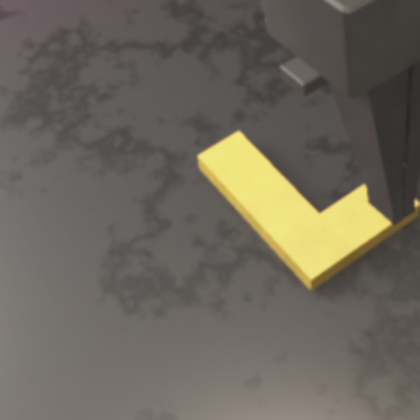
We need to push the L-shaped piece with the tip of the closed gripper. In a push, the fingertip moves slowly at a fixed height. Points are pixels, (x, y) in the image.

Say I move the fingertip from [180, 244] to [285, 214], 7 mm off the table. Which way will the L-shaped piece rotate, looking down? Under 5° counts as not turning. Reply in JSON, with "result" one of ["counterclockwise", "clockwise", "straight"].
{"result": "straight"}

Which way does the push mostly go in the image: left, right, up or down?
right
